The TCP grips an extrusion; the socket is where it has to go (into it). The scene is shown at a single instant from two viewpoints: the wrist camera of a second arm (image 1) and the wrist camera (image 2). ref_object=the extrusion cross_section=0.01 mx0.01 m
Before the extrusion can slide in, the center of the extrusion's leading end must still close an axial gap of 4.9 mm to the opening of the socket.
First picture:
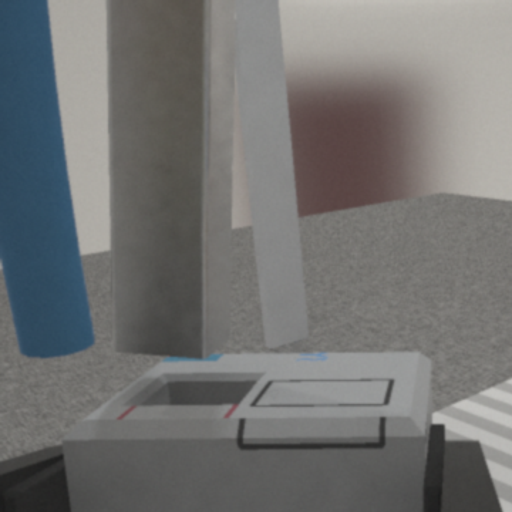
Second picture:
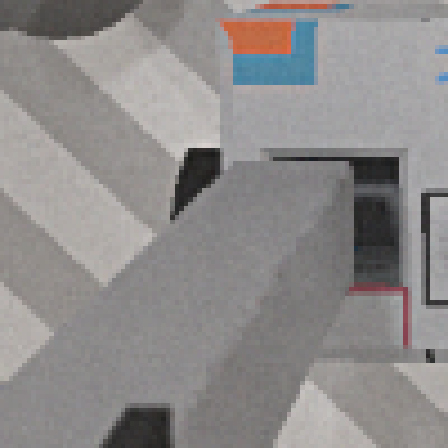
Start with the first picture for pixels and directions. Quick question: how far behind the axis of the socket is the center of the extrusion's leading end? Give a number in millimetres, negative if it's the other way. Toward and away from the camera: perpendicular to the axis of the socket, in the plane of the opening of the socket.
2

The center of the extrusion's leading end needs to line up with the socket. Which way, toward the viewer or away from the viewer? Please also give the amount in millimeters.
toward, 2 mm

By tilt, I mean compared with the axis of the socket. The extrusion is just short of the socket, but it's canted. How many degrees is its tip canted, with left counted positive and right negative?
+5°

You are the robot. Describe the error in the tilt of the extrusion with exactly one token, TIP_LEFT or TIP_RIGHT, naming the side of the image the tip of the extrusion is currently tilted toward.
TIP_LEFT

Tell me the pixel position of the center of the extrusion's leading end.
(173, 344)

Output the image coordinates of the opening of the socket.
(198, 387)

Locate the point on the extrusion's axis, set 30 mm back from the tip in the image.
(174, 61)

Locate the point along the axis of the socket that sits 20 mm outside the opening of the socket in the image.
(182, 207)

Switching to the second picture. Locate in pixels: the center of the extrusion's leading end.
(291, 222)

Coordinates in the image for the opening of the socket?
(334, 222)

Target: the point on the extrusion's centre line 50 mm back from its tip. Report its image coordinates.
(201, 348)

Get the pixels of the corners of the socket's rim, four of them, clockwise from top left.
(269, 157), (397, 158), (400, 287), (272, 286)

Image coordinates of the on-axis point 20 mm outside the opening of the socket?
(285, 264)

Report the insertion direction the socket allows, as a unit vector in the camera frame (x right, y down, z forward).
[0.13, -0.12, 0.98]

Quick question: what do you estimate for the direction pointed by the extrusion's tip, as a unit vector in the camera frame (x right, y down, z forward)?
[0.04, -0.12, 0.99]

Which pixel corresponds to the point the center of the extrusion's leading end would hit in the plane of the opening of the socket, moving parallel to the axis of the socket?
(303, 213)

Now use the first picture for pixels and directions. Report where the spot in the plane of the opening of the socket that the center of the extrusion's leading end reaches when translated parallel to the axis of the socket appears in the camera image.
(178, 386)
